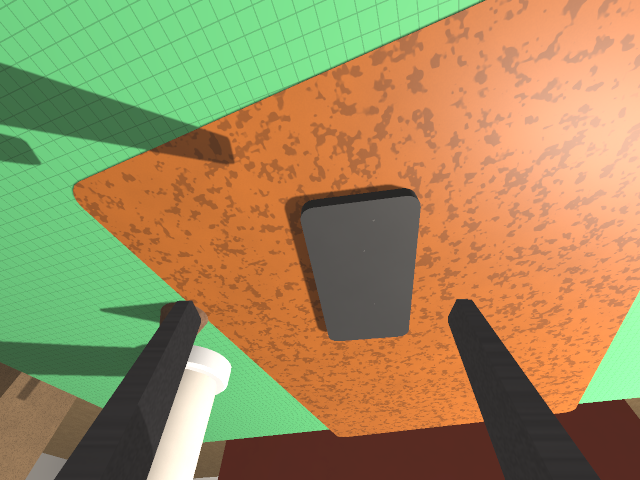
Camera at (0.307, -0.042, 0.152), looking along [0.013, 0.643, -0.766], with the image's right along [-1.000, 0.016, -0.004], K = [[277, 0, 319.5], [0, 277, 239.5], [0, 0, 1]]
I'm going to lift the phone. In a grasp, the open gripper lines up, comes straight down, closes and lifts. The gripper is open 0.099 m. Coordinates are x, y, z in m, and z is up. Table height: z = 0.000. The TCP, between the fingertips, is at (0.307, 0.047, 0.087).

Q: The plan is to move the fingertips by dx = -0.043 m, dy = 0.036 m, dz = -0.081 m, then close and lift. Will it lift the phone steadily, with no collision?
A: No

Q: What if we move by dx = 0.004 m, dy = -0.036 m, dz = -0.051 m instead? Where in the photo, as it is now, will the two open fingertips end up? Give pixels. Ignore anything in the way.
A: (204, 166) and (425, 164)

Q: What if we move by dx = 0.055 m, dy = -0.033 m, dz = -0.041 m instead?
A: (81, 184) and (310, 182)

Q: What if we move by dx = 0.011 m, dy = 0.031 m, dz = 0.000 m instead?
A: (192, 350) and (407, 349)

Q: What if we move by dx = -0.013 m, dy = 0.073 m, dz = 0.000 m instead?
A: (258, 388) and (437, 388)

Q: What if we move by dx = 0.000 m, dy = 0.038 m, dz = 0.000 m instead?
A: (220, 357) and (429, 356)

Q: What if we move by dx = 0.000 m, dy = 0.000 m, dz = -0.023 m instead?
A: (214, 267) and (433, 265)

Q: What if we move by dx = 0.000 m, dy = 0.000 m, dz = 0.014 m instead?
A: (182, 344) and (467, 343)

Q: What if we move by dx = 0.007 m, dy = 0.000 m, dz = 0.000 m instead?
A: (179, 309) and (434, 308)
